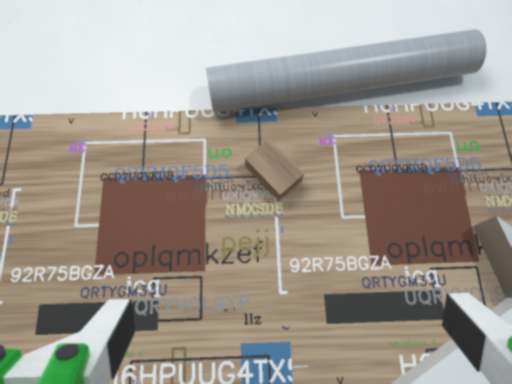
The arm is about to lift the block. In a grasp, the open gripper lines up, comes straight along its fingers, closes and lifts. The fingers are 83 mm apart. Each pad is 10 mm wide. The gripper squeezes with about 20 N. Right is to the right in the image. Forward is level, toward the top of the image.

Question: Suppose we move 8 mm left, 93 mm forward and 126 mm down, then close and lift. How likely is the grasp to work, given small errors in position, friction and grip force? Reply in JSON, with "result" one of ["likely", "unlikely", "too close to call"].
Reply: {"result": "likely"}
